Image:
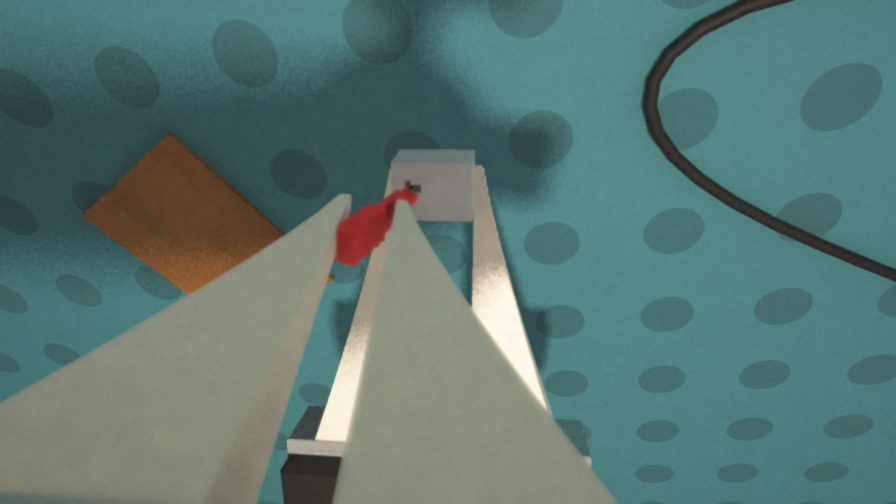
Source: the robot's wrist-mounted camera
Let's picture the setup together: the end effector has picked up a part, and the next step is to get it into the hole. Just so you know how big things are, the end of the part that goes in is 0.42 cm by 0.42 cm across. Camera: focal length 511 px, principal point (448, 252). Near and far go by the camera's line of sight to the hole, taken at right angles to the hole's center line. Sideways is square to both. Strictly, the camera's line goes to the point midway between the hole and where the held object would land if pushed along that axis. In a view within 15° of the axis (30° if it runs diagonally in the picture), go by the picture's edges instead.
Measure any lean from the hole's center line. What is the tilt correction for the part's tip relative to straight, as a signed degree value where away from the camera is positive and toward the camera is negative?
+8.6°
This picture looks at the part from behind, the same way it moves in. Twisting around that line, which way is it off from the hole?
Clockwise.
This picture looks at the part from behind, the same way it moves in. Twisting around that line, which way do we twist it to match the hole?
Counterclockwise.
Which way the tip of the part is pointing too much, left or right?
It points too much to the right.
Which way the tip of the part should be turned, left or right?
It should be turned to the left.
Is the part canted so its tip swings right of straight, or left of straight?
Right
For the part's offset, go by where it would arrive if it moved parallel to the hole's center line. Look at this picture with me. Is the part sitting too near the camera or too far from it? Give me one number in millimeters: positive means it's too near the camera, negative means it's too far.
-1 mm
